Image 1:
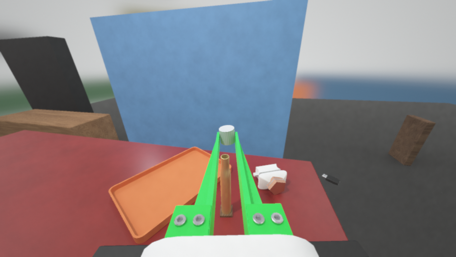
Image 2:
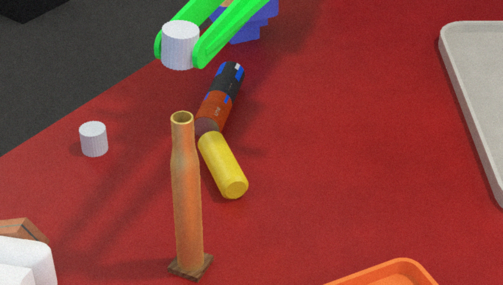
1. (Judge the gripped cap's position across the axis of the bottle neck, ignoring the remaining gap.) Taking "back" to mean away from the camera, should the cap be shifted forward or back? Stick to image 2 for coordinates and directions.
forward

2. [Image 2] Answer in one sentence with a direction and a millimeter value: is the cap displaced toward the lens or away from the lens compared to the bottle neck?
It is displaced 8.3 mm away from the lens.

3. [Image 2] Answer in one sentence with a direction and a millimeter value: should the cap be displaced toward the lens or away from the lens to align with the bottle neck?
It should be displaced 8.3 mm toward the lens.

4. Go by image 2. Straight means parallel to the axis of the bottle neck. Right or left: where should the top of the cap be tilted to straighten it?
left

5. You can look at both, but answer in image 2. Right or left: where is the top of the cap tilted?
right
